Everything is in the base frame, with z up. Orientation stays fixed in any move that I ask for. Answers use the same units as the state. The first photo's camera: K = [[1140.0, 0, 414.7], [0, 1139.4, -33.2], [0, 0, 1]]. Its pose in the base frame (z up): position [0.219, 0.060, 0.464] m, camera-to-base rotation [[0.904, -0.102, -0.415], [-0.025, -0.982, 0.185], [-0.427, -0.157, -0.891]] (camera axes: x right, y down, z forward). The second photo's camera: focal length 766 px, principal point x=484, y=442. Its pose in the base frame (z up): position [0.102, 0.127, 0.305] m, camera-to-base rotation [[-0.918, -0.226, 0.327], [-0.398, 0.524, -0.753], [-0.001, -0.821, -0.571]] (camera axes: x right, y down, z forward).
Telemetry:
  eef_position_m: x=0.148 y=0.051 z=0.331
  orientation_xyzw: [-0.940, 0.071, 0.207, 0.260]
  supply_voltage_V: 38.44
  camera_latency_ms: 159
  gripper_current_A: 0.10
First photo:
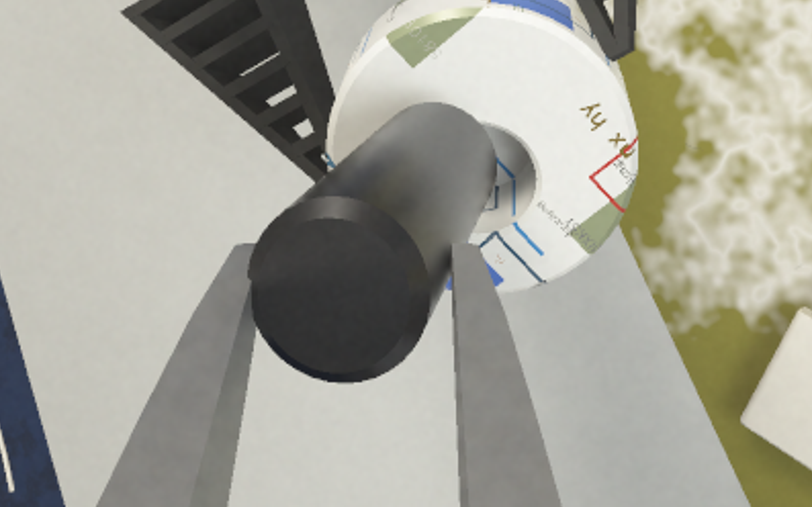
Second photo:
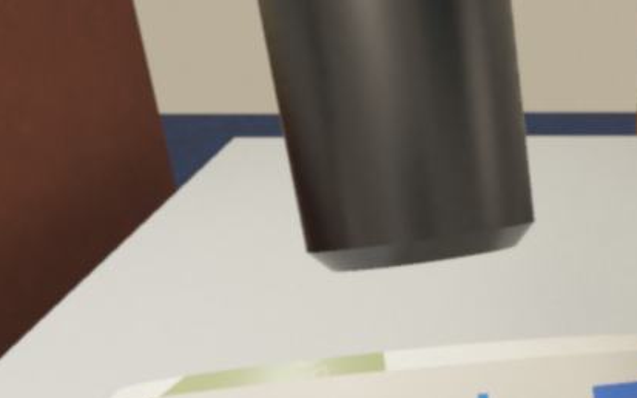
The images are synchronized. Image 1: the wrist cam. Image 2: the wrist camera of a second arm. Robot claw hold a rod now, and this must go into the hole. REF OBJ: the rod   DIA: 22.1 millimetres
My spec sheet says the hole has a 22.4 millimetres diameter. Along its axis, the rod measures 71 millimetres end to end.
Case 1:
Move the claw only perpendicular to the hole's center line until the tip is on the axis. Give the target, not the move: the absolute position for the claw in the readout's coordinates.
x=0.153 y=0.043 z=0.325
